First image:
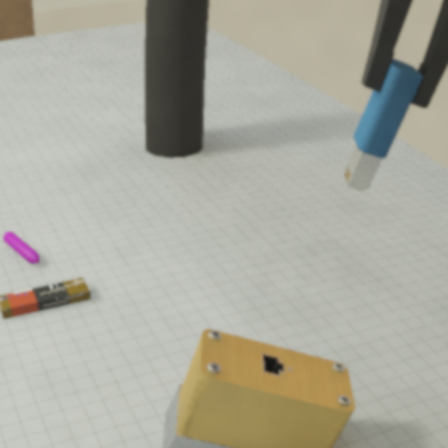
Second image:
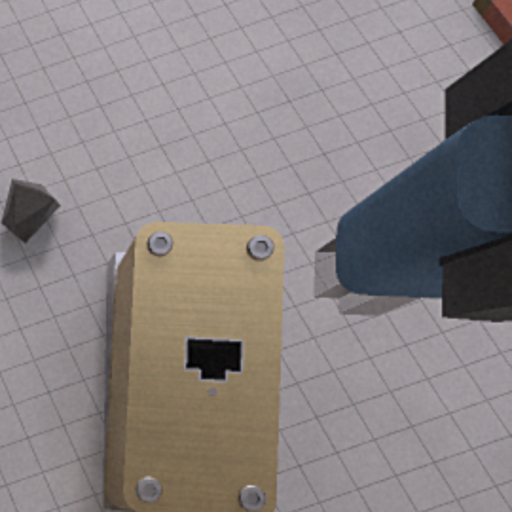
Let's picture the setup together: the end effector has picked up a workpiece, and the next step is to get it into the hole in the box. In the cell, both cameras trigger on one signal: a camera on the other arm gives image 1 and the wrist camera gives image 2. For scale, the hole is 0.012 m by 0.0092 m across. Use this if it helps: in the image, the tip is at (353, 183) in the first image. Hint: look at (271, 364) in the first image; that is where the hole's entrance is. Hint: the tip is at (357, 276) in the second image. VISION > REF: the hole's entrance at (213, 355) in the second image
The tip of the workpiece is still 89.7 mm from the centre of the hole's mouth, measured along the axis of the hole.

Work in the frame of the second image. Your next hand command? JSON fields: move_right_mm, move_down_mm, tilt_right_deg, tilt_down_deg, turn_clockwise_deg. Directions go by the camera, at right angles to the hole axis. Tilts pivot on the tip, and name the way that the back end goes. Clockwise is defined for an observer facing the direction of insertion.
{"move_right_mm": 0.0, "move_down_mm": 0.0, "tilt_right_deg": 0, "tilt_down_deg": 0, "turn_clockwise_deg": 0}
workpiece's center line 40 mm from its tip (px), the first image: (396, 86)
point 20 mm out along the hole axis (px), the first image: (287, 328)
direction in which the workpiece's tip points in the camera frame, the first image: [-0.29, 0.74, 0.60]
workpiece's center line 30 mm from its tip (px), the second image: (458, 223)
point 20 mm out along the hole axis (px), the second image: (235, 343)
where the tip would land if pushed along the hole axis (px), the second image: (213, 355)
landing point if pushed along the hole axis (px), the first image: (271, 364)
